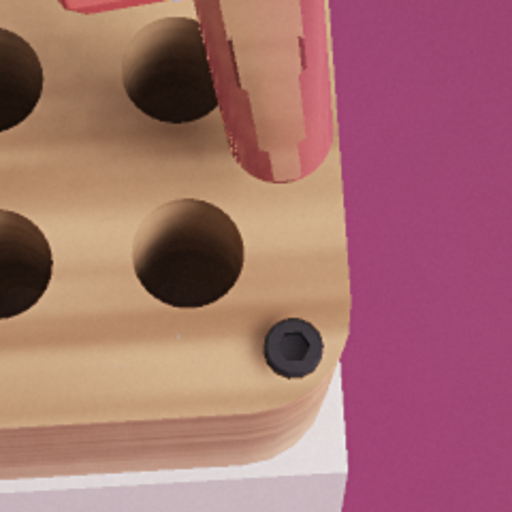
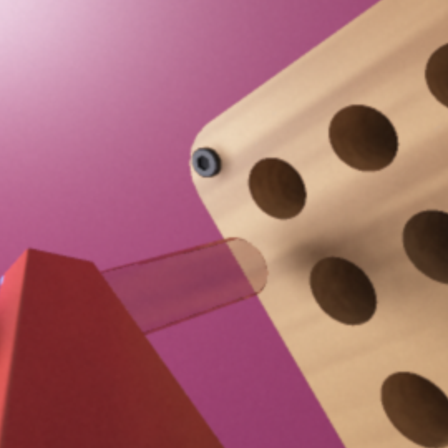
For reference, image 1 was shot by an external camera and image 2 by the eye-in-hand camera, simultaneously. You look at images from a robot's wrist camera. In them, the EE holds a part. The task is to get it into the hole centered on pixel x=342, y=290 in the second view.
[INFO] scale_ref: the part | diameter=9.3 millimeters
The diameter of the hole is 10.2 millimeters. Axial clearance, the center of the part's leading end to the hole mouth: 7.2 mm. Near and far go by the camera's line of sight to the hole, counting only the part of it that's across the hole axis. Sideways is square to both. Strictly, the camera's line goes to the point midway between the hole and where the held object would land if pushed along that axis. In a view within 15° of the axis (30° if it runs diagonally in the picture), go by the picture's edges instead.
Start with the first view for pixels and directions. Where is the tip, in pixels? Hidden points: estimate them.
[280, 134]
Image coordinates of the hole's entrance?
[176, 69]
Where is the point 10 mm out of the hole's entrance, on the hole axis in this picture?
[176, 34]
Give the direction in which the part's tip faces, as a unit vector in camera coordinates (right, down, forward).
[0.05, 0.17, 0.98]
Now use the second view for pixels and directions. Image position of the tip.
[242, 266]
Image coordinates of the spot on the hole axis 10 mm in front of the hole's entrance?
[307, 305]
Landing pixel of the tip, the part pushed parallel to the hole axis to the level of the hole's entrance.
[267, 257]
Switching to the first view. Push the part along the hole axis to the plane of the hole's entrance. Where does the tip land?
[277, 157]
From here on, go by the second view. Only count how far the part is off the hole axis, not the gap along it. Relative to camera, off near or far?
Far
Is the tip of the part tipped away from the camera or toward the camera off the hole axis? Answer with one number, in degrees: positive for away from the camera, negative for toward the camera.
5
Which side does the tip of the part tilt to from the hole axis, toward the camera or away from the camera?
Away
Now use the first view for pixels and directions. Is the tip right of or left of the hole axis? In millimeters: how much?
Right, 9.7 mm
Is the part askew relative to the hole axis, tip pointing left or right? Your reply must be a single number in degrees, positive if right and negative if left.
5
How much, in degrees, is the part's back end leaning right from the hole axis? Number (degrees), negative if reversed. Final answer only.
-5
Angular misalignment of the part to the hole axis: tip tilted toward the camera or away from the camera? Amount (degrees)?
Away, 1°
